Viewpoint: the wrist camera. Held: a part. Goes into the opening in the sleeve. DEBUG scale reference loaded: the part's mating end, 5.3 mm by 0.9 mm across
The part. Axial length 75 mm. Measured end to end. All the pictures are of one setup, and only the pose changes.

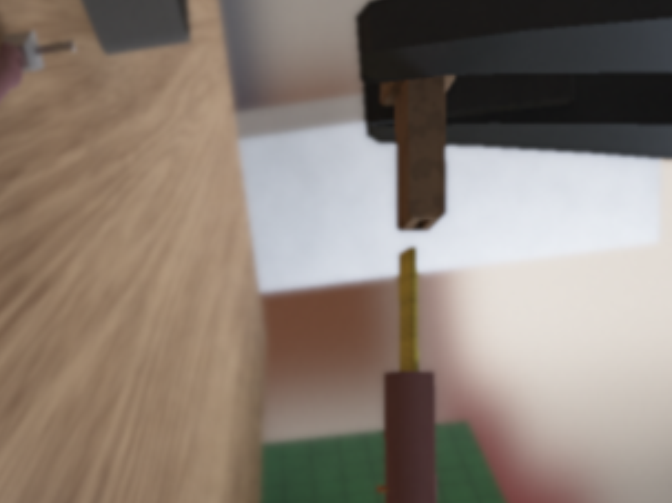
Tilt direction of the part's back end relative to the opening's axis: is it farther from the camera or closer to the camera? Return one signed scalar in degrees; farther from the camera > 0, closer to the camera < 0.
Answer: 0
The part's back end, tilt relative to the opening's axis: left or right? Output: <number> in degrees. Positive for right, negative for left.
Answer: 0
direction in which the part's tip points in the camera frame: [0.00, -1.00, 0.08]

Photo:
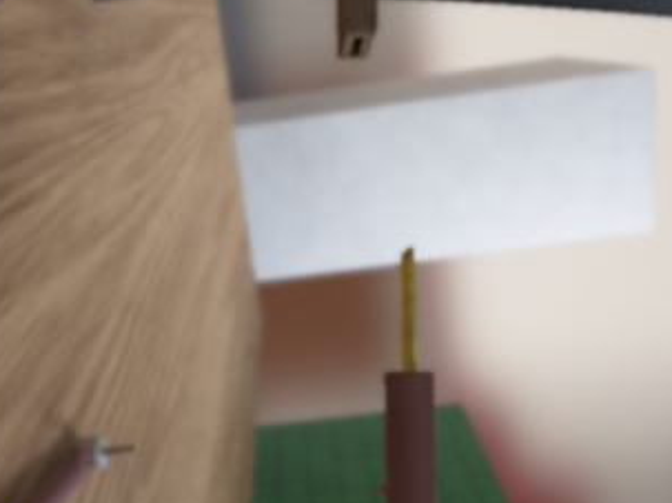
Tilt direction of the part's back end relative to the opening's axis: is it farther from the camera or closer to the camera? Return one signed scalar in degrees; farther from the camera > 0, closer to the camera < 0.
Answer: 0
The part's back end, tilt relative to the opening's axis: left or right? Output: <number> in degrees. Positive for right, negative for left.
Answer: 0
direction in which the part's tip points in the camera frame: [0.00, -1.00, 0.08]

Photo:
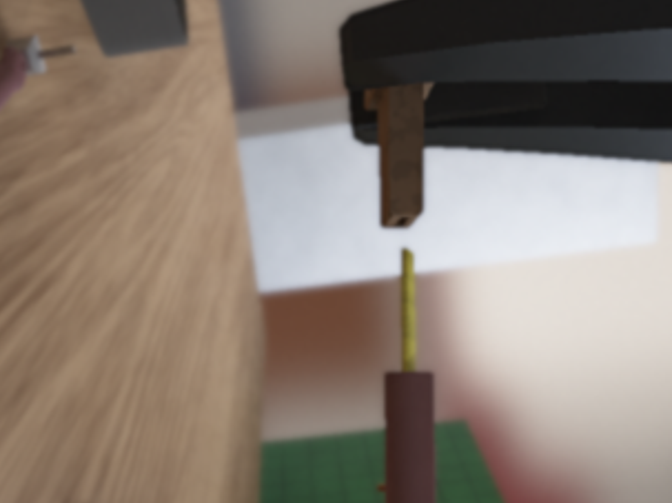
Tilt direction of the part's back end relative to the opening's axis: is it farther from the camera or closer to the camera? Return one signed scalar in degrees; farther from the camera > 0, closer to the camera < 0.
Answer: 0
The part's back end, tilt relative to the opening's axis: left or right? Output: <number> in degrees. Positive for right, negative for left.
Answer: 0
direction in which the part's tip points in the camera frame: [0.00, -1.00, 0.08]

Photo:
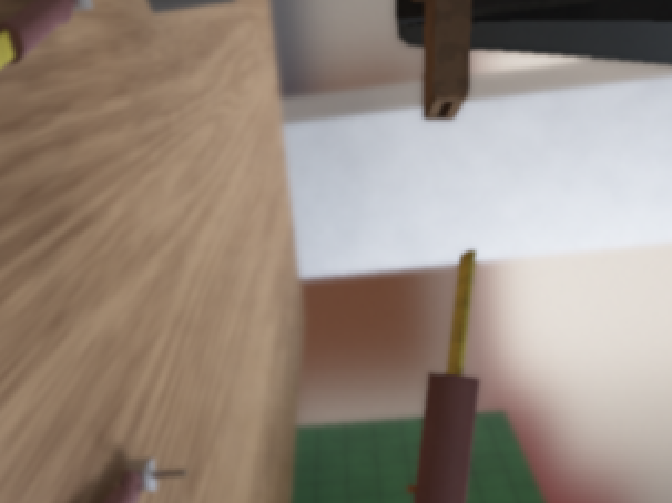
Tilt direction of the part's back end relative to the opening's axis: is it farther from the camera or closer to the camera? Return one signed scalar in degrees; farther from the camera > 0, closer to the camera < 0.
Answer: 0
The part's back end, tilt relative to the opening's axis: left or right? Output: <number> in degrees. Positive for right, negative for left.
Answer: -5
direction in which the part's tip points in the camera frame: [0.12, -0.99, 0.04]

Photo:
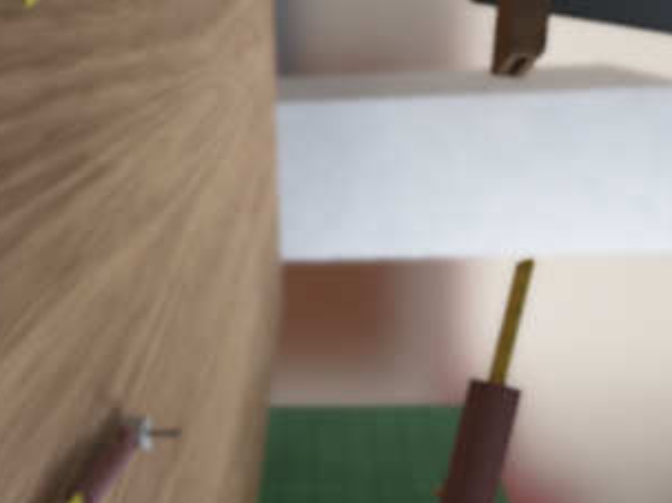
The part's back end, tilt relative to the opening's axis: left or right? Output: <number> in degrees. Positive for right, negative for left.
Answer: -8
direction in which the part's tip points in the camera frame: [0.24, -0.97, 0.01]

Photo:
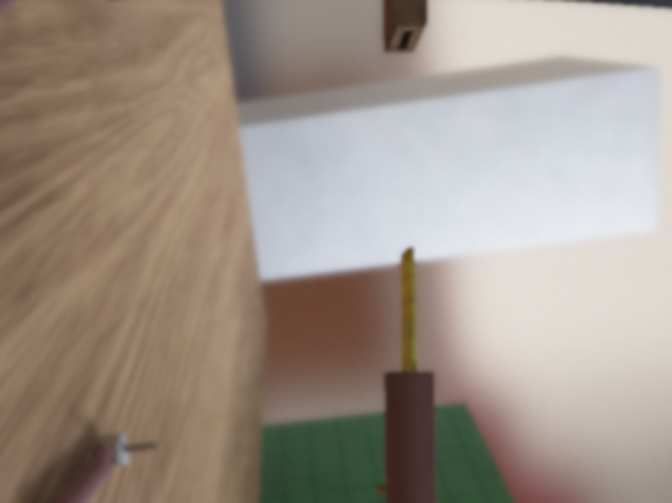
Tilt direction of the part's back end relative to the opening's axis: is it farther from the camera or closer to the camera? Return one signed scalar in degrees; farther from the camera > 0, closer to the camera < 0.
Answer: 0
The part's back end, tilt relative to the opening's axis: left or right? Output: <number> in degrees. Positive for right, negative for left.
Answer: 0
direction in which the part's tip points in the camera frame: [0.00, -1.00, 0.08]

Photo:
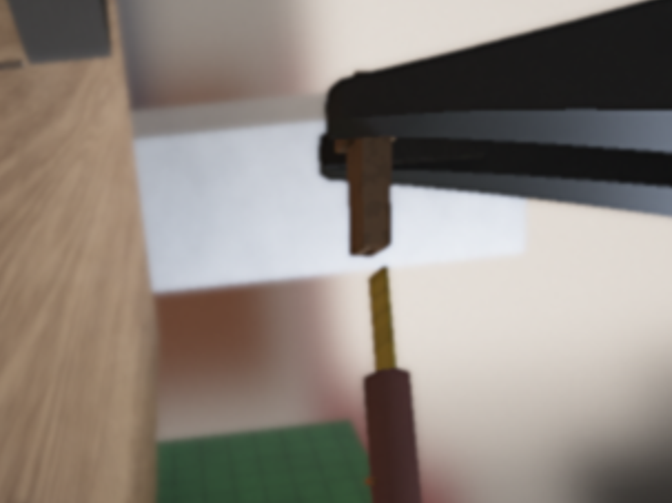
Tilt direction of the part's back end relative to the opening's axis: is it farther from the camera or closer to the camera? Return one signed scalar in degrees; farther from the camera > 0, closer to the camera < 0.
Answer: -13
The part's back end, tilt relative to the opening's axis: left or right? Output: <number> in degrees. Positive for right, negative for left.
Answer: 4
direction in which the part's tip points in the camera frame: [-0.03, -0.95, 0.31]

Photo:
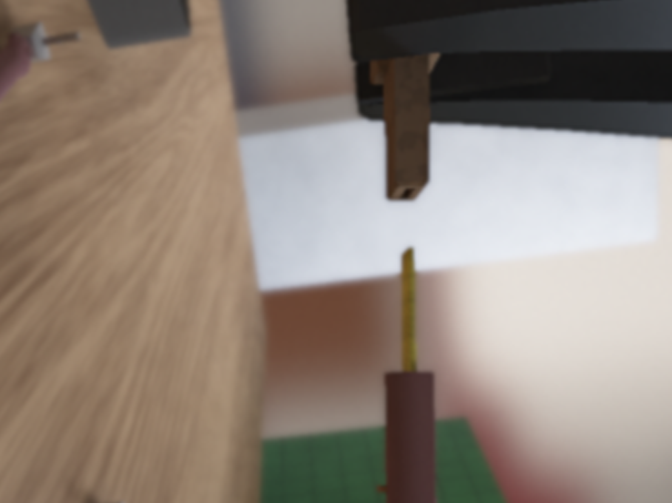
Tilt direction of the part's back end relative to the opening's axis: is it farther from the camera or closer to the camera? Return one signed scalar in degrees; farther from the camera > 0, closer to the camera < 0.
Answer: 0
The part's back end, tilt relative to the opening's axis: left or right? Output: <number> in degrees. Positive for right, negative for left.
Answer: 0
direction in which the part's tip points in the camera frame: [0.00, -1.00, 0.08]
